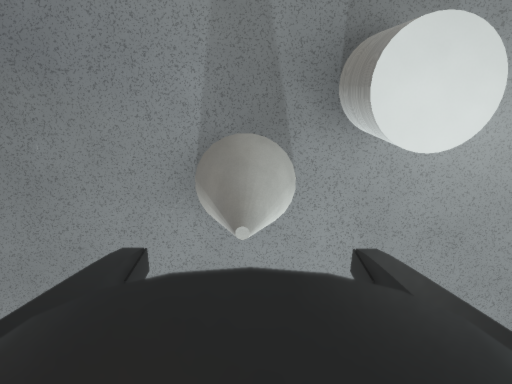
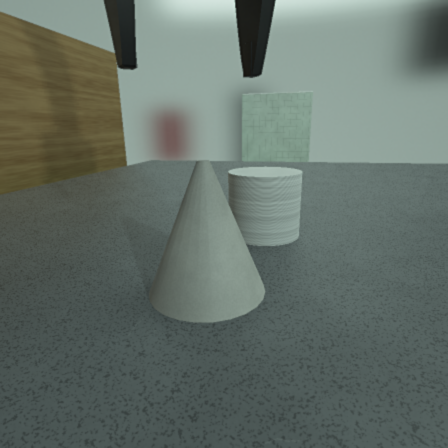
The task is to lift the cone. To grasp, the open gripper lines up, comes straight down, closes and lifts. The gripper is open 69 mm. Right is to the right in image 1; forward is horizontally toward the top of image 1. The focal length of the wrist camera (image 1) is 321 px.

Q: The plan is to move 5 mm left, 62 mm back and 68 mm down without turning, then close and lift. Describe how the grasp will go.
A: The fingers miss it, and close on air.

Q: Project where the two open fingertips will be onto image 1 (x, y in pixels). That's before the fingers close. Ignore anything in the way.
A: (185, 290) and (299, 290)
